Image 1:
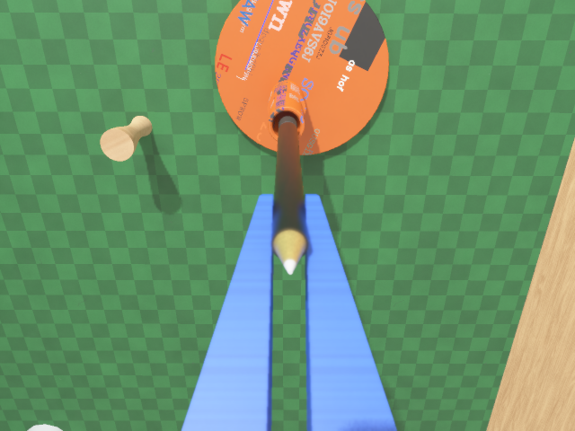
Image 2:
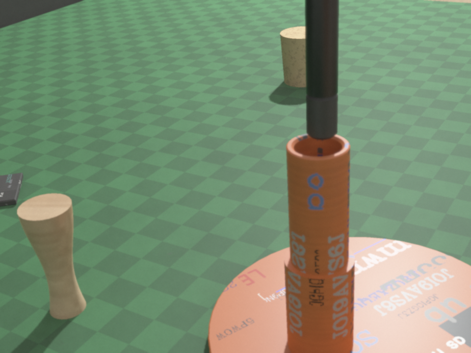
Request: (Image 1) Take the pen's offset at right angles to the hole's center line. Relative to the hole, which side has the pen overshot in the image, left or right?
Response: Right

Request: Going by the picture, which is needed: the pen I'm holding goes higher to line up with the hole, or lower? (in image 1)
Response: lower

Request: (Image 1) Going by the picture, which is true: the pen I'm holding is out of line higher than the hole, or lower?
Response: higher
